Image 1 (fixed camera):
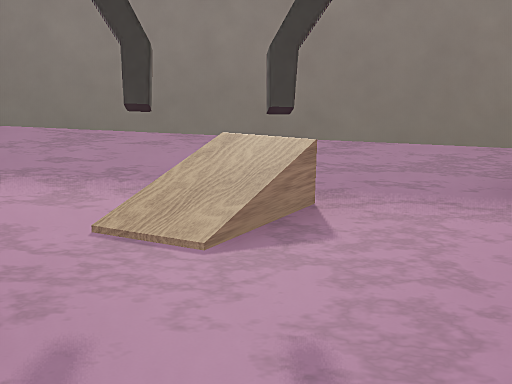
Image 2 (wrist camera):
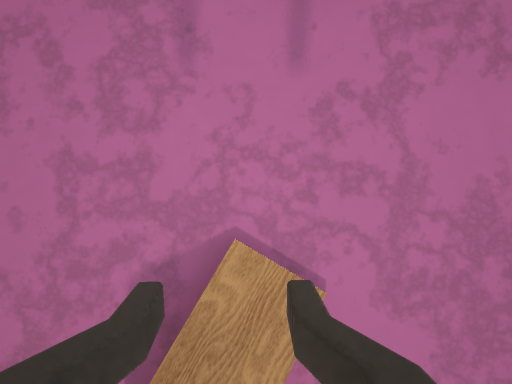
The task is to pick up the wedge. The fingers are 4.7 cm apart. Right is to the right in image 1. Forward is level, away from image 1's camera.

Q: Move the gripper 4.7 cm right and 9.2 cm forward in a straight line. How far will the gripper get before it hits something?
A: All the way
